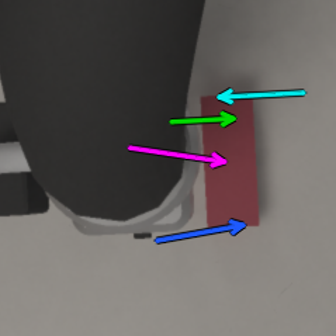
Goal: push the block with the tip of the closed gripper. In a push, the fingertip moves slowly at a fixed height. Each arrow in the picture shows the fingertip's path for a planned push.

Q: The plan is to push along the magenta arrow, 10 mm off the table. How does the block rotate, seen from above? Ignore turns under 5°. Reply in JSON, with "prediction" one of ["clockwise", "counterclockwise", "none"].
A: {"prediction": "none"}
